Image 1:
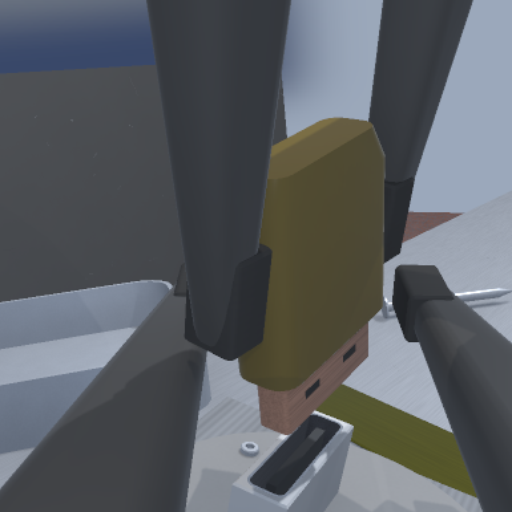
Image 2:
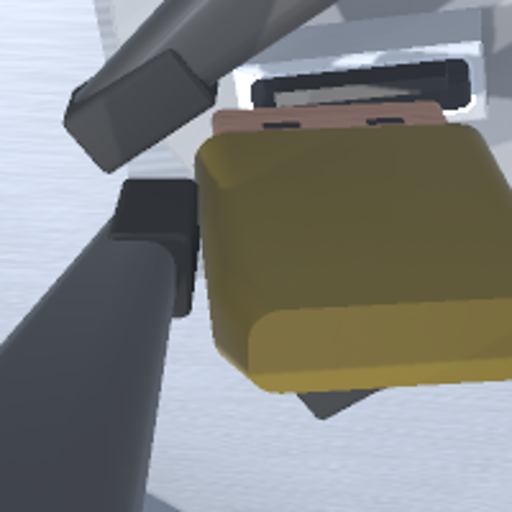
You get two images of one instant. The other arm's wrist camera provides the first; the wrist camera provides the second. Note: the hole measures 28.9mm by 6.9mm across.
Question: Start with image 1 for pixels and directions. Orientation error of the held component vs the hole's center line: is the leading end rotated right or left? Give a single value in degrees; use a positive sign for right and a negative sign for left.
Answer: 12
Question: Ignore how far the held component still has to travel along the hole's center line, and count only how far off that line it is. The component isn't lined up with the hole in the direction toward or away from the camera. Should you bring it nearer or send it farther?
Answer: Nearer
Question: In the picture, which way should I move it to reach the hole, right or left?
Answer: left
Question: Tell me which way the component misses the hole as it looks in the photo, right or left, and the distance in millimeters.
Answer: Right, 1.0 millimeters
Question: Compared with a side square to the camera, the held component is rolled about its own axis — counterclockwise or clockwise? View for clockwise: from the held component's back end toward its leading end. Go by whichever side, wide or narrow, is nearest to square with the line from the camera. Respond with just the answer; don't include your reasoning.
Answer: clockwise
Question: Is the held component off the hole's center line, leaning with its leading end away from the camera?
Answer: yes
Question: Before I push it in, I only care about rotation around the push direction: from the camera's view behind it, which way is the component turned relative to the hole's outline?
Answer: Clockwise
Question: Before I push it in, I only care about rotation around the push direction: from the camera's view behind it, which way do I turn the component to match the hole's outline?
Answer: Counterclockwise
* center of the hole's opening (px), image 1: [298, 451]
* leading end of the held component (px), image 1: [317, 388]
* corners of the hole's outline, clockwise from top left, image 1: [311, 413], [342, 425], [282, 497], [246, 481]
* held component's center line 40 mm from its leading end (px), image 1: [308, 186]
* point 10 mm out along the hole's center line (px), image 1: [308, 406]
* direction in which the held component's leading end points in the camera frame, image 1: [0.08, 0.86, 0.51]
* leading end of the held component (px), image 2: [326, 128]
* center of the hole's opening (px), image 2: [359, 93]
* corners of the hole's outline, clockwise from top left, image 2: [248, 79], [468, 56], [472, 108], [255, 129]
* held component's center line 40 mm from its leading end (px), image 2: [384, 307]
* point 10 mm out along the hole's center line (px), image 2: [354, 119]
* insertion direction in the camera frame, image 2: [0.14, -0.43, 0.89]
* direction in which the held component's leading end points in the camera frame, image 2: [-0.10, -0.52, 0.85]
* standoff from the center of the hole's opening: 12.3 mm
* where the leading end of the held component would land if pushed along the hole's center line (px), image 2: [334, 96]
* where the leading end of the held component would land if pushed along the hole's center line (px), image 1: [305, 443]
